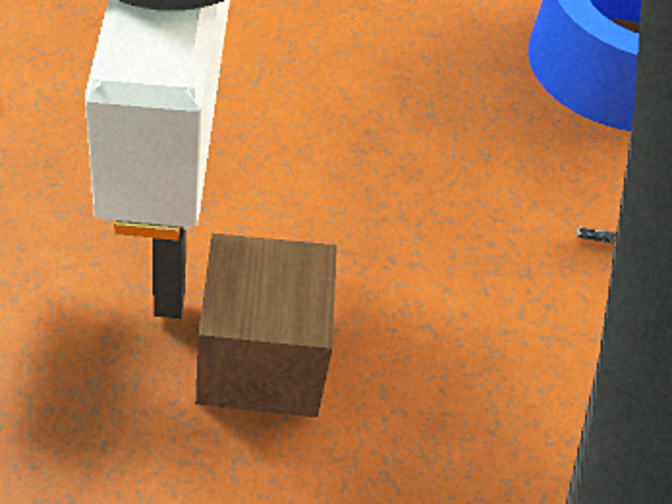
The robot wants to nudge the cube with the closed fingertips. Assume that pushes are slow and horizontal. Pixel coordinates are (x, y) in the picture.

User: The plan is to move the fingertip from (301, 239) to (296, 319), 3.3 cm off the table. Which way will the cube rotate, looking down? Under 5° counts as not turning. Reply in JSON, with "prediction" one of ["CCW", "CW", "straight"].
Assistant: {"prediction": "CW"}
